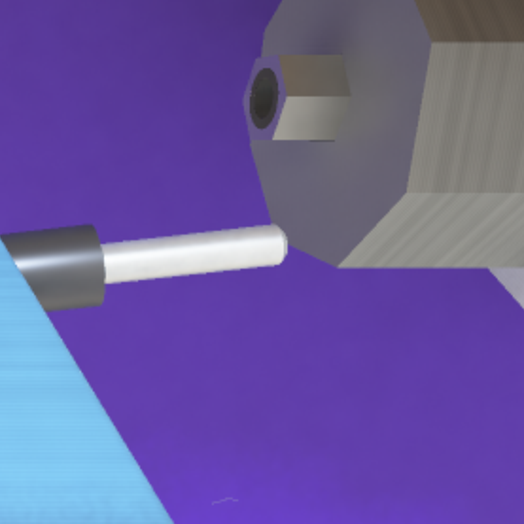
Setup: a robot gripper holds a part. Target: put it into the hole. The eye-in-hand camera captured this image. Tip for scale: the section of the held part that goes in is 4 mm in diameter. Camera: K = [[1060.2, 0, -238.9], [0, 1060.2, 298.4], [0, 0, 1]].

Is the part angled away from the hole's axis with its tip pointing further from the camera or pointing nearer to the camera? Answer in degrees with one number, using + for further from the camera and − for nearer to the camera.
-5

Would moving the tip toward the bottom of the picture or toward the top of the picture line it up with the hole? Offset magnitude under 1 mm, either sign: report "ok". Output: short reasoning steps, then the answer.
Tip at [281, 243], hole at [263, 98]
Gap along the axis ≈ 6.8 mm
Pushed straight in, it lands at [351, 243]
Its miss has a component of 144.6 px toward the bottom of the picture
Scale that way ≈ 9.48 px/mm
Offset = 144.6 / 9.48 = 15.3 mm
Answer: up

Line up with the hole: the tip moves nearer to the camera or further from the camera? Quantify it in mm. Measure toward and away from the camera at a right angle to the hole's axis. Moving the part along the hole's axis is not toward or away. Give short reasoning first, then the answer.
Tip at [281, 243], hole at [263, 98]
Gap along the axis ≈ 6.8 mm
Pushed straight in, it lands at [351, 243]
Its miss has a component of 96.5 px nearer to the camera
Scale that way ≈ 4.76 px/mm
Offset = 96.5 / 4.76 = 20.3 mm
Answer: 20.3 mm further

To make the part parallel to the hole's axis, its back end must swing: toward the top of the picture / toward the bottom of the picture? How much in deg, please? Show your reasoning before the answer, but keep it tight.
Tip at [281, 243]
20 mm back along its center line: [74, 267]
If it were straight, that would be at [77, 243]
The difference has a component of 24.9 px toward the bottom of the picture
At about 10.09 px/mm, that's 24.9 / 10.09 = 2.5 mm
Its back end leans asin(2.5 / 20) = 7° that way, so its tip points toward the top of the picture
Answer: 7 degrees up
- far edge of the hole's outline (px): [254, 99]
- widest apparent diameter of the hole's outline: 41 px
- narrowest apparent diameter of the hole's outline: 18 px
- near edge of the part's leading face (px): [287, 245]
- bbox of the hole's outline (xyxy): [254, 78, 273, 118]
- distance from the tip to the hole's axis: 25.4 mm
